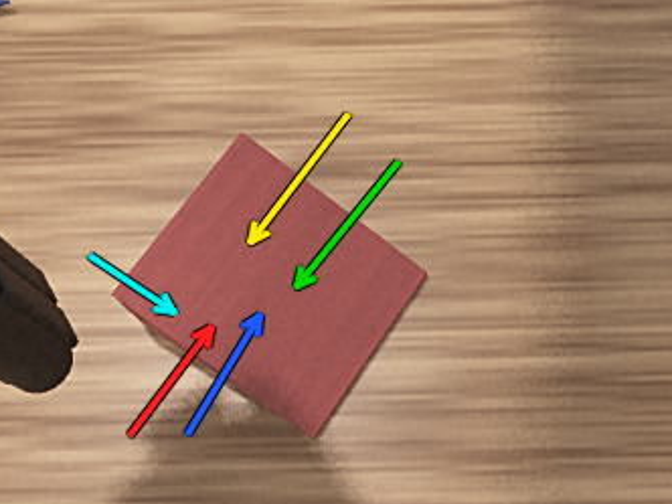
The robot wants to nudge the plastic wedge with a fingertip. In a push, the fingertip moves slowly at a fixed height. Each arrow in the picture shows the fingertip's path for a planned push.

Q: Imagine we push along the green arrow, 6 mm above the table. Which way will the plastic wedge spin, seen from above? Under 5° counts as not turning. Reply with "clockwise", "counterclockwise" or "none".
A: clockwise
